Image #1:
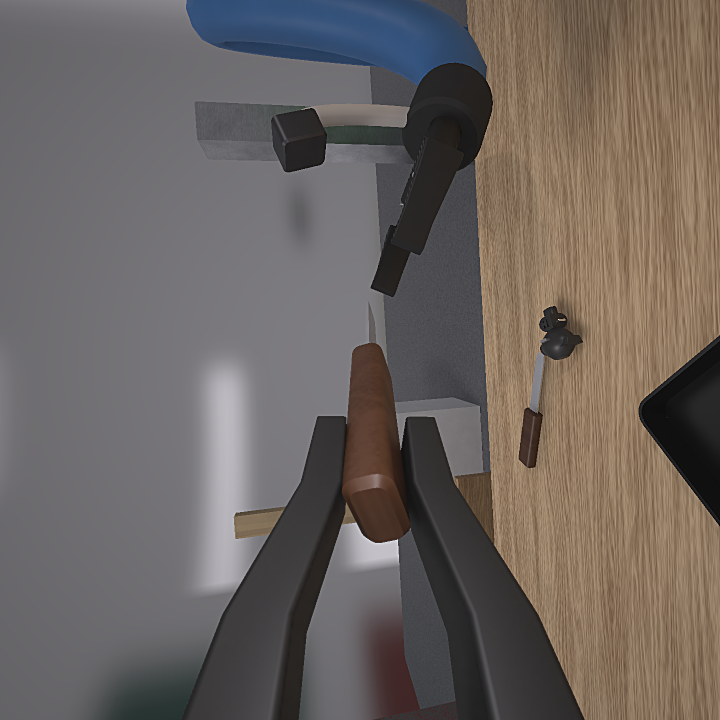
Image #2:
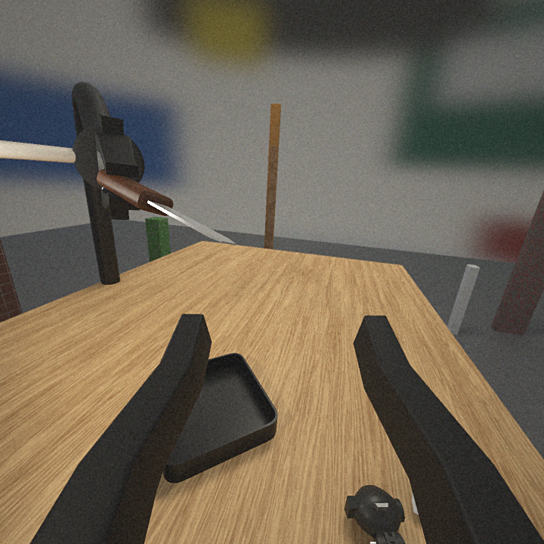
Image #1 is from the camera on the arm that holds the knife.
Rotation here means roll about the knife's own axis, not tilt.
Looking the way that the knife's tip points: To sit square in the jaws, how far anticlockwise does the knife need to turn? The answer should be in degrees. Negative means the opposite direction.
-18.1
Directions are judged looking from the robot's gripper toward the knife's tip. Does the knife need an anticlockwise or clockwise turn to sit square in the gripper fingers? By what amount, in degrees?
Clockwise, 18.1°
